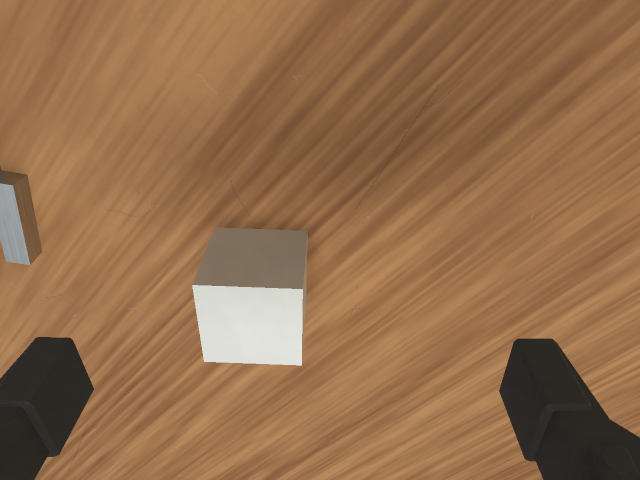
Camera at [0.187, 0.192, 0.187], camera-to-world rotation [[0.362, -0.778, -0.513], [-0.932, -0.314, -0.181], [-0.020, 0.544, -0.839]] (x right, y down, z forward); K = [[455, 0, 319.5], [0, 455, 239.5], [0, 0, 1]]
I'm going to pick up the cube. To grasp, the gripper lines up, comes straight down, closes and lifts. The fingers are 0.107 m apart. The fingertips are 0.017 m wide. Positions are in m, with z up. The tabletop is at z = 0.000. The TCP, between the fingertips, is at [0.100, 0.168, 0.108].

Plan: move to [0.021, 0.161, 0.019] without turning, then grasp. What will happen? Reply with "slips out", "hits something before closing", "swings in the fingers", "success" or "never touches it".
success
